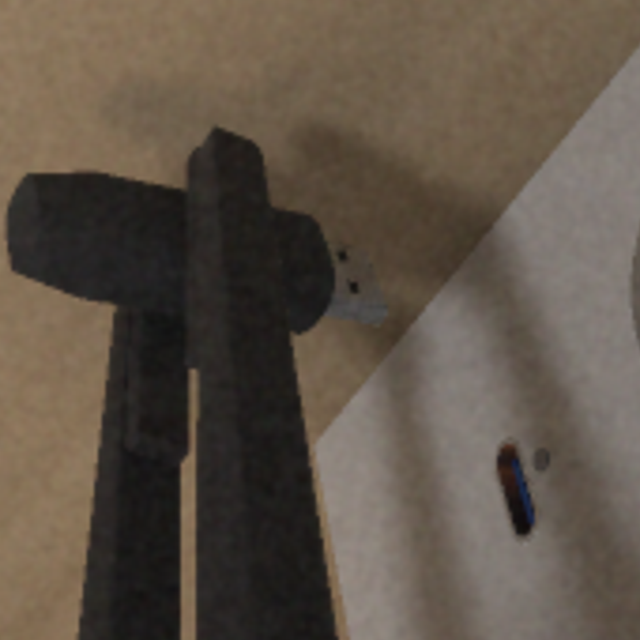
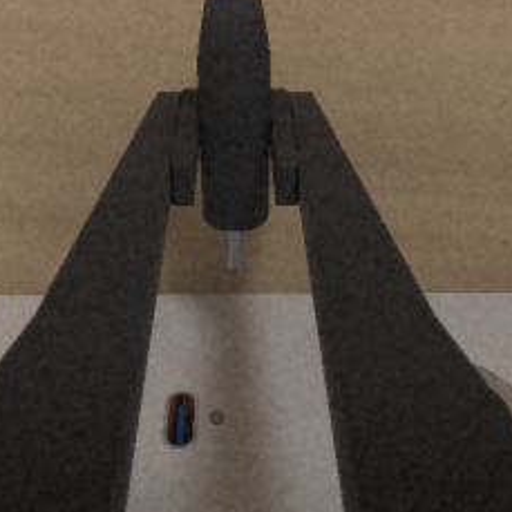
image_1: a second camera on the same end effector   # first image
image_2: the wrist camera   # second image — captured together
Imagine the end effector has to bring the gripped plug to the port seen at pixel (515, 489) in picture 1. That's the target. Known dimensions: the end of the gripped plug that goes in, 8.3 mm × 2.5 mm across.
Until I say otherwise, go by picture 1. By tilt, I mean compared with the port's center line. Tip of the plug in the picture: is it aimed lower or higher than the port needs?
higher

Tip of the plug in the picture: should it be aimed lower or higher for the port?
lower

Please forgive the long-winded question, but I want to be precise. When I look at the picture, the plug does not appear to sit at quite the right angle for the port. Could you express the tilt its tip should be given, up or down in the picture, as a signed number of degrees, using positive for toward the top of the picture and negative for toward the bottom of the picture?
-5°

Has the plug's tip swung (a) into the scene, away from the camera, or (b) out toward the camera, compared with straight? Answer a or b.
a

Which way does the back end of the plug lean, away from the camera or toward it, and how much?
Toward the camera, 5 degrees.

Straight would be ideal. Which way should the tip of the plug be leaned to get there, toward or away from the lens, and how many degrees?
Toward the lens, 5°

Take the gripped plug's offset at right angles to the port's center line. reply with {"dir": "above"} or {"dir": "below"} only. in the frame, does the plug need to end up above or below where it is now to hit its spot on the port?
{"dir": "below"}

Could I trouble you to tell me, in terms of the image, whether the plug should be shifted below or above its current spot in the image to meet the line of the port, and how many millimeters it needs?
Below, 14.0 mm

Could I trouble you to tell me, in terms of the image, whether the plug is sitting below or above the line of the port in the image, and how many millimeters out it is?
Above, 14.0 mm

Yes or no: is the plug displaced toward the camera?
No

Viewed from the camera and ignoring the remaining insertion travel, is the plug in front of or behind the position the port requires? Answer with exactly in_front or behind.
behind

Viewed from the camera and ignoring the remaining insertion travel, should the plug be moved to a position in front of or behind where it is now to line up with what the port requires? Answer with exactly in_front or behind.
in_front
